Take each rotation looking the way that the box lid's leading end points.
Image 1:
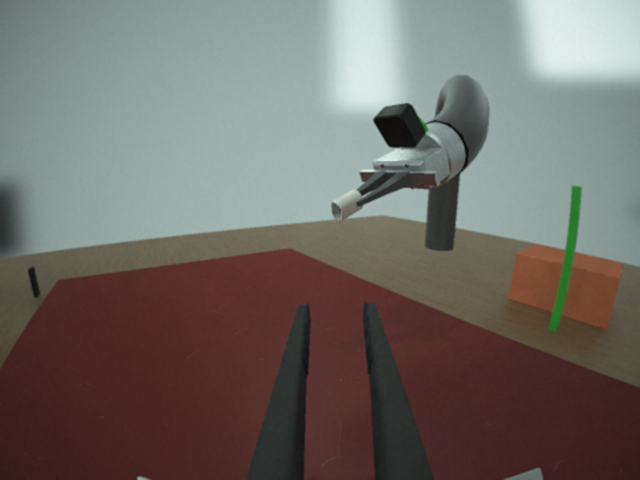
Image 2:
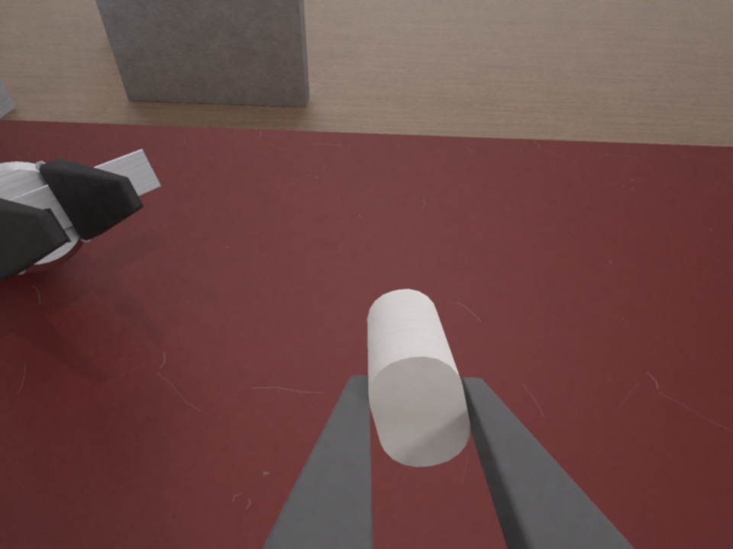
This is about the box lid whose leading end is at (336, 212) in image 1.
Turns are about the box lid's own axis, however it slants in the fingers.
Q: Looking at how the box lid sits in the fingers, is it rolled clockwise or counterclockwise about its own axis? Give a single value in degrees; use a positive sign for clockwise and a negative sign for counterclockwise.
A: -15
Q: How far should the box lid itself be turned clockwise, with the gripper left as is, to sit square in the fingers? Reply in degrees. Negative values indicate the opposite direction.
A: +15
